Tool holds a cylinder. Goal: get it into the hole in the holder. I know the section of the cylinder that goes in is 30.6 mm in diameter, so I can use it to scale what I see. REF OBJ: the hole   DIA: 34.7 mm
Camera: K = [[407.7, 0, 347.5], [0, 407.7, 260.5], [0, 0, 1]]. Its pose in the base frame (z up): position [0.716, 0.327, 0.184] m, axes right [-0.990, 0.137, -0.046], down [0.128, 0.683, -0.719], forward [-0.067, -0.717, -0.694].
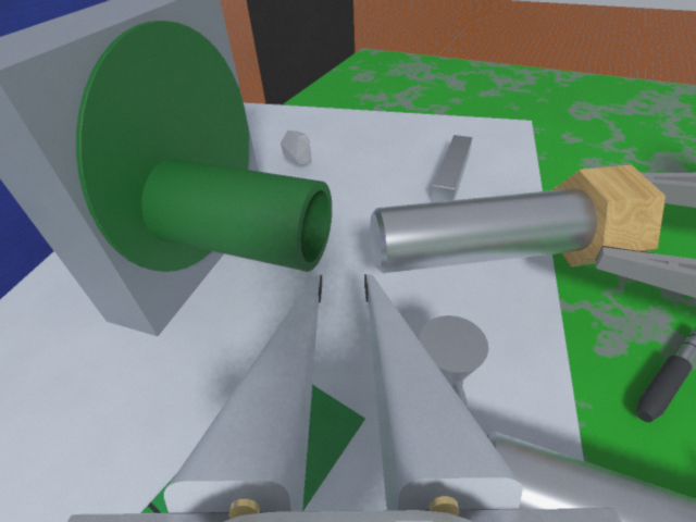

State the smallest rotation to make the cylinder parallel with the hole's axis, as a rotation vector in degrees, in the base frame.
[1, 2, -27]
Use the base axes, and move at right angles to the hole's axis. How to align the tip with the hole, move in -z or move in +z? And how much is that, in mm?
+z, 2.7 mm
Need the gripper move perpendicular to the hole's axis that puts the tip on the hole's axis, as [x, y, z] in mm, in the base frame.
[0.4, 0.7, 2.7]
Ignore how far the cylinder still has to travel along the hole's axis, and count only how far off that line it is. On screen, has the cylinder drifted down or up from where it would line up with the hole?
Down
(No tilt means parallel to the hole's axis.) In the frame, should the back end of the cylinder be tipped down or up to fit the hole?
down
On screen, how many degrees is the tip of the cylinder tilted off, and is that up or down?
16°, down
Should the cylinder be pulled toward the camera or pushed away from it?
pulled
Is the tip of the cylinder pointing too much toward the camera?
Yes
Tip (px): [375, 241]
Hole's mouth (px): [316, 226]
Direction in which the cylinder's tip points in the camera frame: [-0.99, 0.11, -0.10]
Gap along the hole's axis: 29.1 mm
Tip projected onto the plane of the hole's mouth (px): [317, 230]
